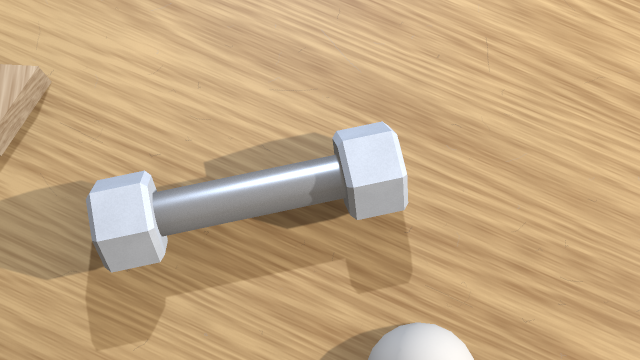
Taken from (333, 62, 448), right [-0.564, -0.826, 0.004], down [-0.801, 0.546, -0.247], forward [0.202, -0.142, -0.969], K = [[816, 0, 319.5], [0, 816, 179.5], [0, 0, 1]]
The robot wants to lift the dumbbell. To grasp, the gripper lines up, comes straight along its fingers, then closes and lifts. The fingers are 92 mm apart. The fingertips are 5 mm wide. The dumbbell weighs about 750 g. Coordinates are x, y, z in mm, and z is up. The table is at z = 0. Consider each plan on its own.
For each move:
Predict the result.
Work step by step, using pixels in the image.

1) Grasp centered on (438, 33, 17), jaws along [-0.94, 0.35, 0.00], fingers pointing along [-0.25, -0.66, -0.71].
Open fingertips: (235, 114) and (271, 274)
Their height above the table: 17 mm
Way in: clear.
The fingers overlap it by 27 mm from their tips.
Width at the pads: 23 mm
Once gripped, the pads press on it head-on.
Weight: about 750 g
Center of mass: (250, 195)
The pads can hold that.
Answer: It's held firmly, and lifts cleanly.

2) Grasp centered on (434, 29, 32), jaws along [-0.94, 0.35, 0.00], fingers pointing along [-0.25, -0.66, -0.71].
Open fingertips: (242, 107) and (281, 273)
Their height above the table: 32 mm
Way in: clear.
The fingers overlap it by 5 mm from their tips.
They meet a corner or a slope.
That's too steep for friction to hold.
Answer: It slips out of the fingers as they lift.

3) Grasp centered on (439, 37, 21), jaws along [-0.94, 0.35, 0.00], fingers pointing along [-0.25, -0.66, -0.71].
Open fingertips: (225, 114) and (262, 276)
Their height above the table: 21 mm
Way in: clear.
The fingers overlap it by 21 mm from their tips.
Width at the pads: 24 mm
Once gripped, the pads press on it head-on.
Weight: about 750 g
Center of mass: (250, 195)
The pads can hold that.
Answer: It's held firmly, and lifts cleanly.

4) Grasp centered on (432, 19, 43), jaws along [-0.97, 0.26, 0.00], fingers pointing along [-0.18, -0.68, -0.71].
Open fingertips: (249, 94) and (306, 258)
Their height above the table: 43 mm
Way in: clear.
Between the pads: nothing. They close 10 mm short of it.
Answer: The fingers miss it, and close on air.

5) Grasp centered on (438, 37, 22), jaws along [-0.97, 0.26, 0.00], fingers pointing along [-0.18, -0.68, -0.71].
Open fingertips: (219, 118) and (272, 275)
Their height above the table: 22 mm
Way in: clear.
The fingers overlap it by 19 mm from their tips.
Width at the pads: 24 mm
Once gripped, the pads press on it about 10° from head-on.
Weight: about 750 g
Center of mass: (250, 195)
The pads can hold that.
Answer: It's held firmly, and lifts cleanly.

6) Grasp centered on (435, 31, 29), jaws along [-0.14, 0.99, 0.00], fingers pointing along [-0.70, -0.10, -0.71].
Open fingertips: (190, 247) and (321, 133)
Their height above the table: 29 mm
Way in: a finger hits the dumbbell at (151, 229).
Answer: A finger hits the dumbbell on the way in.

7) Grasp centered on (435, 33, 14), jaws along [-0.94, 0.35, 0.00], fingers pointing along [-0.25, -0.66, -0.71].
Open fingertips: (238, 120) and (274, 280)
Their height above the table: 14 mm
Way in: clear.
The fingers overlap it by 31 mm from their tips.
Width at the pads: 23 mm
Once gripped, the pads press on it head-on.
Weight: about 750 g
Center of mass: (250, 195)
The pads can hold that.
Answer: It's held firmly, and lifts cleanly.

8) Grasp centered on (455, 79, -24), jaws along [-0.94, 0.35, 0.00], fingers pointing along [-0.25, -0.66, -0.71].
Open fingertips: (161, 155) and (191, 305)
Their height above the table: -24 mm
Way in: a finger hits the table at (108, 145).
Answer: A finger hits the table on the way in.
